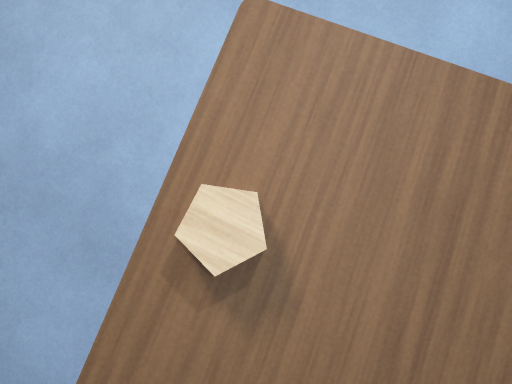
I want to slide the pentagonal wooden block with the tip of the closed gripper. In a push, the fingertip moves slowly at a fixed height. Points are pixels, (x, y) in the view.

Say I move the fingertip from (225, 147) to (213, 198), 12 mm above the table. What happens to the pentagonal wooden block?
It slides, and turns counterclockwise by about 10° (seen from above).
